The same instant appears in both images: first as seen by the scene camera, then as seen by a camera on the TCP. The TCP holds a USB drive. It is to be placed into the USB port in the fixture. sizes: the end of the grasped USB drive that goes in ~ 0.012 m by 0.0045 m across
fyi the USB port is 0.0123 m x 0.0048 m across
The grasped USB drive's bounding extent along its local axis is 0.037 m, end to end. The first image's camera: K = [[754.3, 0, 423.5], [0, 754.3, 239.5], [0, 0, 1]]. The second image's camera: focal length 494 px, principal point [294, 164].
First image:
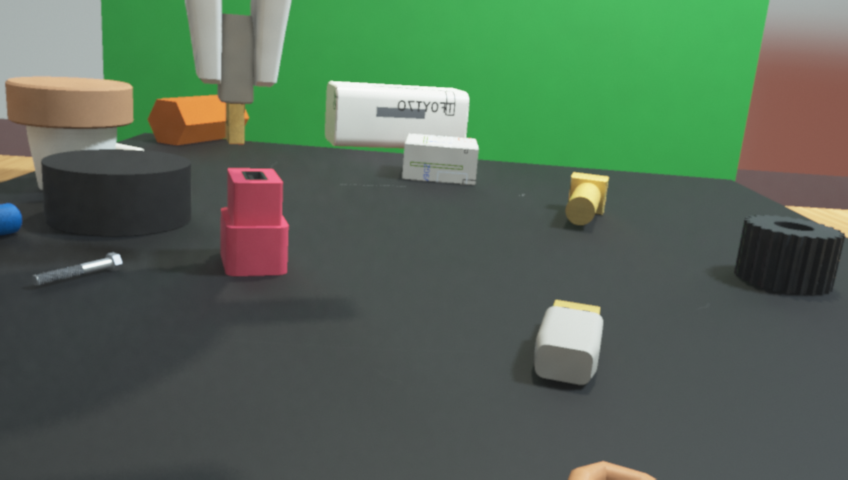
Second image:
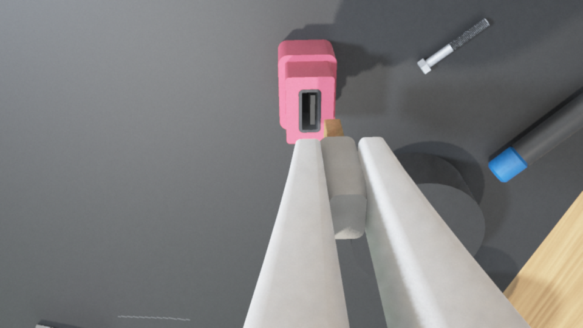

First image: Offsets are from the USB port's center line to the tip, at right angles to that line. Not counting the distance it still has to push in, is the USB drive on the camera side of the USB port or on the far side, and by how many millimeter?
On the far side, 3 mm.
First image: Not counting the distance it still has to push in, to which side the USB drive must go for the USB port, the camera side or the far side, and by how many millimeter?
To the camera side, 3 mm.
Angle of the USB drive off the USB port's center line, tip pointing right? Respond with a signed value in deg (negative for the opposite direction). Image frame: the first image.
0
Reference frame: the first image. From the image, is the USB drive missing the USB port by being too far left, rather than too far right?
Yes
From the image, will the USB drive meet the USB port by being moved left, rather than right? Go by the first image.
No
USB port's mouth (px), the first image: [254, 175]
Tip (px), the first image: [234, 141]
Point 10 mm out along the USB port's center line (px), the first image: [255, 142]
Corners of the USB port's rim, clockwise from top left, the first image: [244, 171], [259, 171], [265, 179], [248, 179]
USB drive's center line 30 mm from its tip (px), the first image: [235, 38]
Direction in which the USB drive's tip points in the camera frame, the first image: [-0.08, 0.96, 0.27]
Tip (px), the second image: [331, 137]
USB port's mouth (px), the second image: [309, 111]
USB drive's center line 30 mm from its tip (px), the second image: [343, 199]
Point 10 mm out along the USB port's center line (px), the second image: [311, 127]
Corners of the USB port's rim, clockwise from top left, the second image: [301, 92], [318, 92], [317, 129], [301, 130]
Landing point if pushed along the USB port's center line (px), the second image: [328, 122]
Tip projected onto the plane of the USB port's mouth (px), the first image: [234, 172]
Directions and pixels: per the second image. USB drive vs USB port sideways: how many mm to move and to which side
5 mm, left
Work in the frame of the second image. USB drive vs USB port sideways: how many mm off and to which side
5 mm, right
